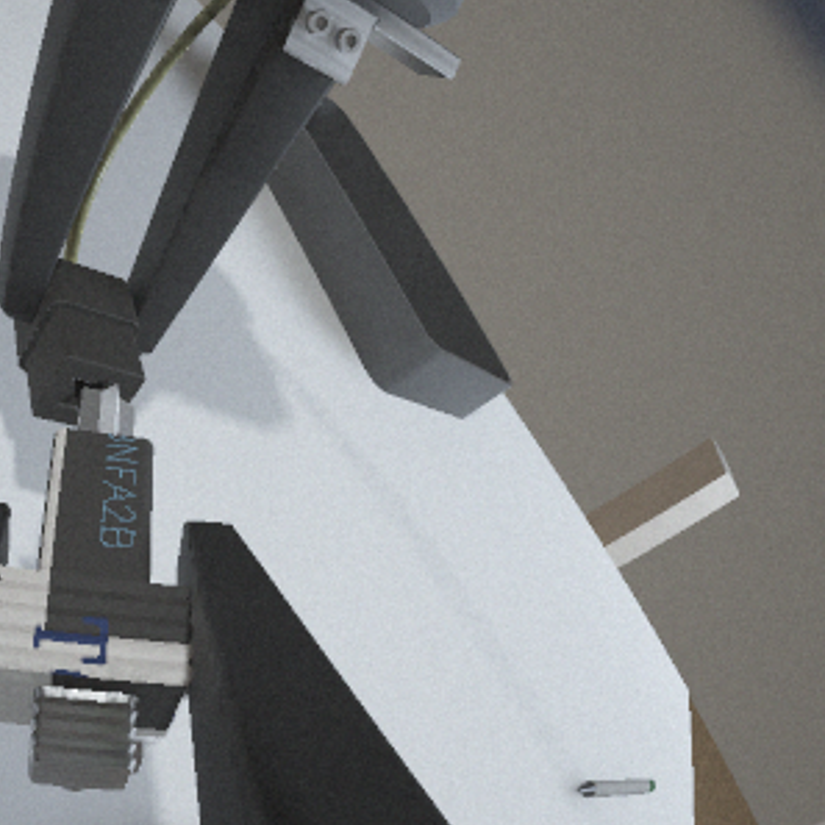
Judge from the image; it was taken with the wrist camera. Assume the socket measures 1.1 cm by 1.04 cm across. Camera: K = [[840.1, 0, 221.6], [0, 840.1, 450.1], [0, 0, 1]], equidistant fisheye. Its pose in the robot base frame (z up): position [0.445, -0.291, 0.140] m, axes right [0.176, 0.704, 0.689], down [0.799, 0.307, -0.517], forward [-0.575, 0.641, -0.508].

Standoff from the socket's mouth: 16.5 mm
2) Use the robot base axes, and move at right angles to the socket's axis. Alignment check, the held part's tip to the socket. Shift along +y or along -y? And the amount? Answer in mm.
8.7 mm +y
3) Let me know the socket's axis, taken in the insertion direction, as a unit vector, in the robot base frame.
[-0.99, 0.00, -0.10]
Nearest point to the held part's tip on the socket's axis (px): (101, 461)
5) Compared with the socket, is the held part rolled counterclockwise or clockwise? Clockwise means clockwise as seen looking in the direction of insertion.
Counterclockwise
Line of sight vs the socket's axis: 46 deg
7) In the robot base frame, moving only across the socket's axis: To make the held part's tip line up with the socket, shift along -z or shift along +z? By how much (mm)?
12.4 mm -z
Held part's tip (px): (105, 402)
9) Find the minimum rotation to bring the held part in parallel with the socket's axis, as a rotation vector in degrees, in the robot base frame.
[-1, -7, 10]
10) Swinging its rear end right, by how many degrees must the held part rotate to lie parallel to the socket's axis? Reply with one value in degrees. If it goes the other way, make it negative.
12
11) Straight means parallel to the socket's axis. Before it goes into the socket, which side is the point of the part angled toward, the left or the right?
It's angled toward the right.
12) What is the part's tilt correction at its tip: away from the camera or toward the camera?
The tip needs 2° toward the camera.
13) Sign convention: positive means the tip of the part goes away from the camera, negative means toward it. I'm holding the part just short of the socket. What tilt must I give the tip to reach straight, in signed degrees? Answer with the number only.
-2
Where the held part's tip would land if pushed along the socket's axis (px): (91, 338)
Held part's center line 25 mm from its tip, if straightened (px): (131, 521)
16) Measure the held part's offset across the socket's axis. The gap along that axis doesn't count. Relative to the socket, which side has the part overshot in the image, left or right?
Right
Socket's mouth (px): (88, 397)
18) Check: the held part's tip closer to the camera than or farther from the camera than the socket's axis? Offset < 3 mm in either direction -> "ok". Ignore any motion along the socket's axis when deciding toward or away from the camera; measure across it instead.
Closer
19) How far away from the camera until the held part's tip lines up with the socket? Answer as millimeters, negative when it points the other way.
15.0
